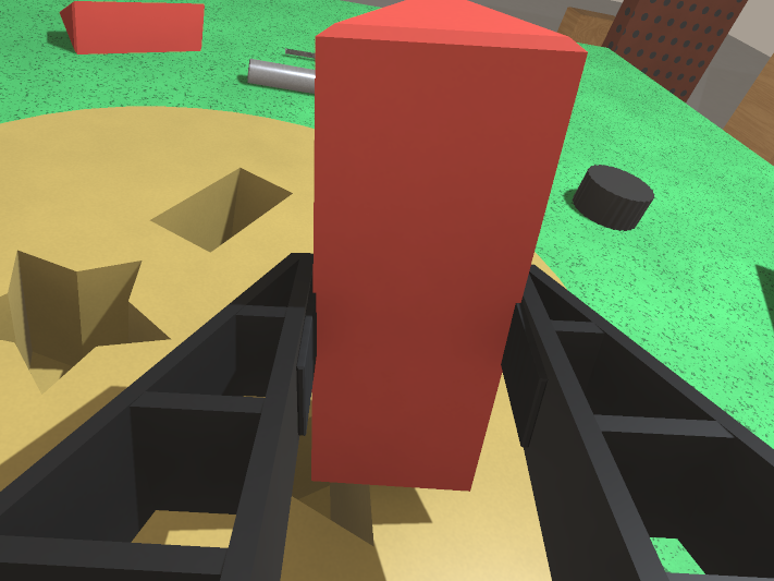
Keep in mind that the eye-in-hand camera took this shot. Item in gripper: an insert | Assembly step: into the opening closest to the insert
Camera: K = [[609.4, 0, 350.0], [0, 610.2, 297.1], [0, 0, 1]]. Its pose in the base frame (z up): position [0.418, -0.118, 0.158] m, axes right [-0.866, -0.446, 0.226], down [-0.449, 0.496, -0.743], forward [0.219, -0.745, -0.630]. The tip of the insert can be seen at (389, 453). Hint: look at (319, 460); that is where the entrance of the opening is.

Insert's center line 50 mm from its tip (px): (417, 243)
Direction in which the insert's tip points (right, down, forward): [-0.04, 0.80, 0.60]
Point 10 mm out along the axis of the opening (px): (329, 430)

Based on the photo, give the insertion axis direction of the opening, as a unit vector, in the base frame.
[0.00, 0.00, -1.00]

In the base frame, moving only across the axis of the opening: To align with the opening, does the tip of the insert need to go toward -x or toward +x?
+x

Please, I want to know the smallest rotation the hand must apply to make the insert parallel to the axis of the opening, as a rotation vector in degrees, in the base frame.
[2, -11, 0]

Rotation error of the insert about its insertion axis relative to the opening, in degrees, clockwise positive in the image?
-24

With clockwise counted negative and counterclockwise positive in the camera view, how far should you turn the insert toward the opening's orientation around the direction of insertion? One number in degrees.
-24°

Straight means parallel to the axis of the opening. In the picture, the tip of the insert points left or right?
right

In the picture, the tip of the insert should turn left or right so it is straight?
left
